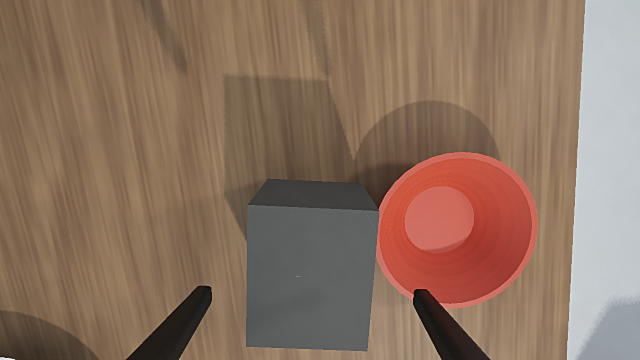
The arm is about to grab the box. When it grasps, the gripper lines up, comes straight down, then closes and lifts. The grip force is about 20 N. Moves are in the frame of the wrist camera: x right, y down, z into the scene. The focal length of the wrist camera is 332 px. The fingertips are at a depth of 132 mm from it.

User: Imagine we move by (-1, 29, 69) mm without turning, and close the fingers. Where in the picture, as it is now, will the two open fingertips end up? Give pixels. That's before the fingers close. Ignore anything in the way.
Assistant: (246, 302) and (379, 304)

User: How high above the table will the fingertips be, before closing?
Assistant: 38 mm

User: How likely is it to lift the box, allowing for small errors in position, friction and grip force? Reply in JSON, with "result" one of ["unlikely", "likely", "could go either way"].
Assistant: {"result": "likely"}
